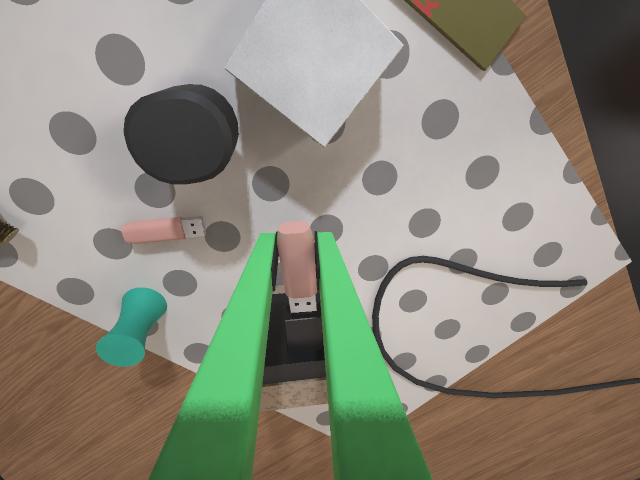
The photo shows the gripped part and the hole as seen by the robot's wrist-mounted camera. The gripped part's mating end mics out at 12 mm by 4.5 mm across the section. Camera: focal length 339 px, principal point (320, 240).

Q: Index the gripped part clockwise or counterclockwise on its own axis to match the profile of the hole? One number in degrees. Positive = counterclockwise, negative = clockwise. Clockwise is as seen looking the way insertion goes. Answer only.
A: 4
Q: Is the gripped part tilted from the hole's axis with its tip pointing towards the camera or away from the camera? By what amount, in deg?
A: Away, 9°
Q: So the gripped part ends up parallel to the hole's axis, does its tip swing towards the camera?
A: Yes
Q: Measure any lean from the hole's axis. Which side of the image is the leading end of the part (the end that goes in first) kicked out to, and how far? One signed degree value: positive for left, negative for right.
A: -2°
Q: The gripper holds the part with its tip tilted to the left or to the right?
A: The tip is tilted to the right.
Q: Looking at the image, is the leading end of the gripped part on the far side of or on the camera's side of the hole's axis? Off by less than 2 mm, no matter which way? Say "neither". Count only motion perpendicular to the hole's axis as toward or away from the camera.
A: Camera's side
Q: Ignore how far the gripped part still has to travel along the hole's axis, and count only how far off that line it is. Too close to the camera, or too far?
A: Too close.
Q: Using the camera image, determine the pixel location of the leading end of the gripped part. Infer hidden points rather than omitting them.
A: (303, 308)
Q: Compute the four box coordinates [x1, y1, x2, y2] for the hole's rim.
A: [289, 306, 316, 315]
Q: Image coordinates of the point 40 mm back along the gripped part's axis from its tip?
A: (295, 240)
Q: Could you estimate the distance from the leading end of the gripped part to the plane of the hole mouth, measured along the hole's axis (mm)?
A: 7.8 mm
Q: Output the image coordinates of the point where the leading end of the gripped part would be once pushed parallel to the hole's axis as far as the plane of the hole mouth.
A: (304, 321)
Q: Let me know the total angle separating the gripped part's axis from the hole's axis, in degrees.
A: 9°
